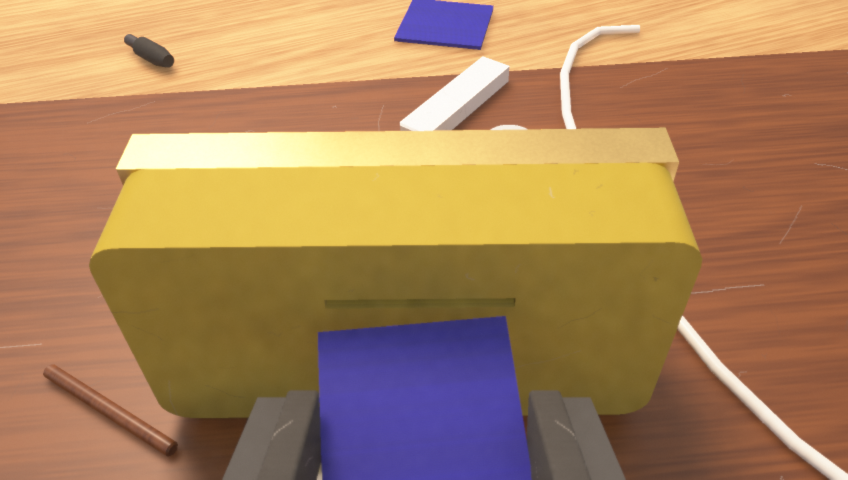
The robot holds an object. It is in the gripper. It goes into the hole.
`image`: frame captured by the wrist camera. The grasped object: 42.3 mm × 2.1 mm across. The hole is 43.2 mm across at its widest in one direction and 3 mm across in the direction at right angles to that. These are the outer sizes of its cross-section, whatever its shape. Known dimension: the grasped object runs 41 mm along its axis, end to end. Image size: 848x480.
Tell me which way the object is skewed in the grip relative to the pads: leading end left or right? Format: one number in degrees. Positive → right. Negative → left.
-6

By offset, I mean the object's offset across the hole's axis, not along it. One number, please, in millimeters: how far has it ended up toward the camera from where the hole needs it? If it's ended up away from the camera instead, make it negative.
-3 mm

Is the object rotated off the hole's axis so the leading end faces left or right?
left

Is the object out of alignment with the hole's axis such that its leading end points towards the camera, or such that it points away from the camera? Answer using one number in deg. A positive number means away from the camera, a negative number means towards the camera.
-16

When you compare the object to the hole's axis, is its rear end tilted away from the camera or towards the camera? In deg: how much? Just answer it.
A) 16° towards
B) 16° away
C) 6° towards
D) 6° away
B

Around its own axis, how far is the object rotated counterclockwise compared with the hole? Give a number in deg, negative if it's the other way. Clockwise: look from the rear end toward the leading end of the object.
-1

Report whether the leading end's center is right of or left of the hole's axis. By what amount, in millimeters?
left, 2 mm

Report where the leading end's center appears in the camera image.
[412, 325]

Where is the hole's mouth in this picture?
[419, 303]

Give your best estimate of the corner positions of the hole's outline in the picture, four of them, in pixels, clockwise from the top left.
[324, 300], [515, 298], [514, 306], [325, 308]

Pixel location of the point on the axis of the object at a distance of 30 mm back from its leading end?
[425, 461]

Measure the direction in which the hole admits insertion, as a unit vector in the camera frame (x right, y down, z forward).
[0.00, -0.71, 0.70]

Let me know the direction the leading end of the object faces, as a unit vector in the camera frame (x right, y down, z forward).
[-0.10, -0.87, 0.48]

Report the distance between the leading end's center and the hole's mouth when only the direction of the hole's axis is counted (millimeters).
4 mm

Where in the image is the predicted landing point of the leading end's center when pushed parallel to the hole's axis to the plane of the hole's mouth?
[412, 310]
